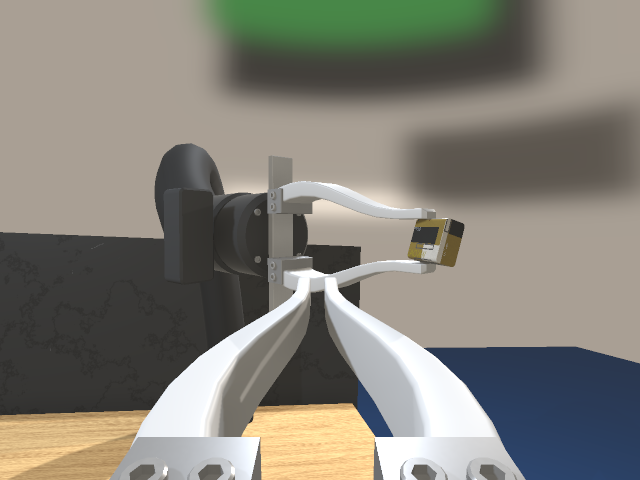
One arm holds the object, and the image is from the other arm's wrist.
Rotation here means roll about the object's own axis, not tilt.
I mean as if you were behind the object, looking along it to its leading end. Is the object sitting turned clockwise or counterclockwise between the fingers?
counterclockwise
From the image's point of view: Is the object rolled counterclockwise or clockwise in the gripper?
clockwise
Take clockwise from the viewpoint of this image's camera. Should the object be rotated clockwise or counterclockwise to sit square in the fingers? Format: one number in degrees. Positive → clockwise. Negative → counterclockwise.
-17.0
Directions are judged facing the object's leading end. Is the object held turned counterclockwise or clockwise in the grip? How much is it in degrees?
clockwise, 17.0 deg
